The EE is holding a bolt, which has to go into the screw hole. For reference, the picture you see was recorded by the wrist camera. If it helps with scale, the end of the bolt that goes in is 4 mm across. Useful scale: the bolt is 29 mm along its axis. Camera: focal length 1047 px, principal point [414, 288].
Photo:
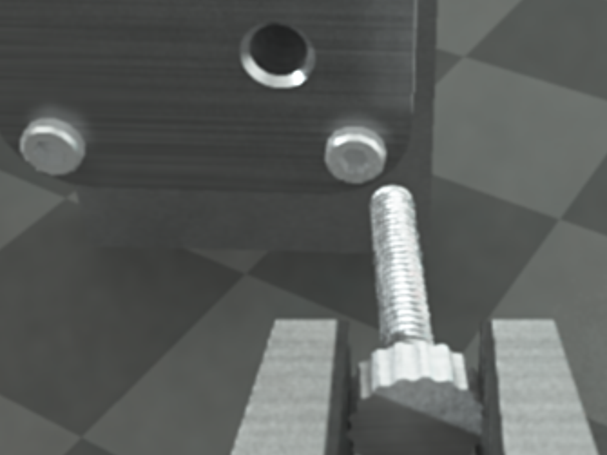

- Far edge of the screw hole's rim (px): [275, 80]
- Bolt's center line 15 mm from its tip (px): [402, 303]
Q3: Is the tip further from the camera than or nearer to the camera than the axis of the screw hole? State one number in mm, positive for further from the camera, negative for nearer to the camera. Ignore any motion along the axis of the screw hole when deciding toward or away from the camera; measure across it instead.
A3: +7
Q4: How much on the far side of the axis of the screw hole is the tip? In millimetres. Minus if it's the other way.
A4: +7
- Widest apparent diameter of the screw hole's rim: 60 px
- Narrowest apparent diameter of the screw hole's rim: 51 px
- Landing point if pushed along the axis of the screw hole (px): [395, 139]
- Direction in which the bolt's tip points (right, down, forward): [-0.08, -0.59, 0.80]
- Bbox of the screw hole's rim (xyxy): [247, 28, 307, 80]
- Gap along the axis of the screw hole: 10 mm
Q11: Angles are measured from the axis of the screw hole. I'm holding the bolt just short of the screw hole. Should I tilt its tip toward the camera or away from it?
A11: Toward the camera.
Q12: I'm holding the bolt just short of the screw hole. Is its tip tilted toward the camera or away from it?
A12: Away from the camera.
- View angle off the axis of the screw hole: 32.3 deg
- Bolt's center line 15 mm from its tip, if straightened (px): [384, 321]
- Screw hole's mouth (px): [277, 55]
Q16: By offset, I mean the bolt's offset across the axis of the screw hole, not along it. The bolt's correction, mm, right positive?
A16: -12 mm
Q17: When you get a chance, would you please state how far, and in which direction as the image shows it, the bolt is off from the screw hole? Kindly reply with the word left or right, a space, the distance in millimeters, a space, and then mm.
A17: right 12 mm
